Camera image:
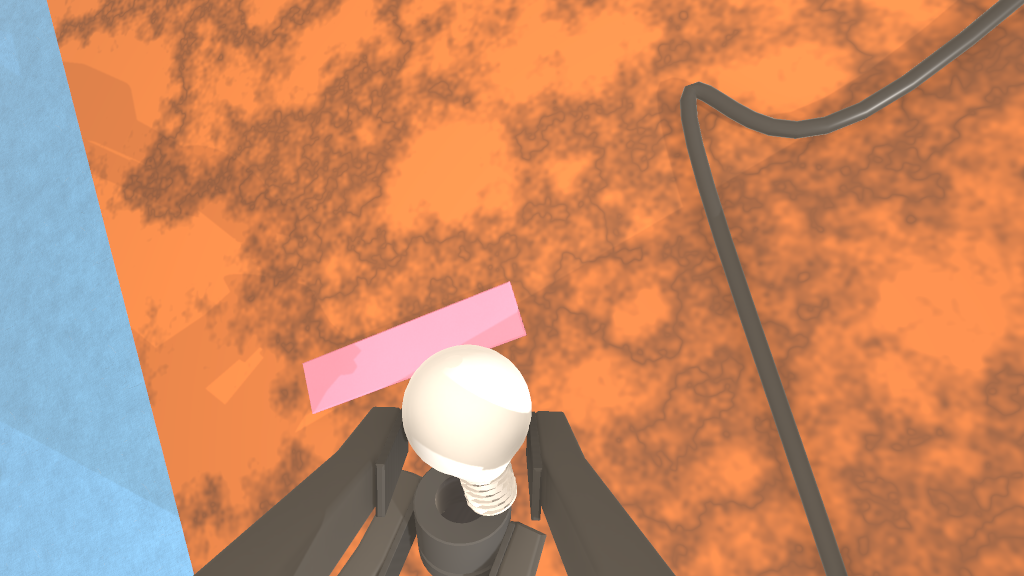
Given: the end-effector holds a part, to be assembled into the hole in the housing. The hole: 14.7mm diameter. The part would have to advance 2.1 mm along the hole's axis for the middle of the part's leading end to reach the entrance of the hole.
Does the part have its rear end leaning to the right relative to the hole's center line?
No
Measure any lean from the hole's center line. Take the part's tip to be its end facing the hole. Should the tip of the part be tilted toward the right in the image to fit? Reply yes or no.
no
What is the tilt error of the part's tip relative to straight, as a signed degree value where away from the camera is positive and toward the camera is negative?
-5°
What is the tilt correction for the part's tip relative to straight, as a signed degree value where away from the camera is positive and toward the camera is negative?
+5°
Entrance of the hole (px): (462, 497)
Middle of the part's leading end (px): (492, 494)
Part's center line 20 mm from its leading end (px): (477, 443)
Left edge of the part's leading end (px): (467, 498)
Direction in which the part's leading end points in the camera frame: [0.17, 0.82, 0.54]
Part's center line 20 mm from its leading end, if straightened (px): (493, 447)
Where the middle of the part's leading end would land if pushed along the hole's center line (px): (492, 498)
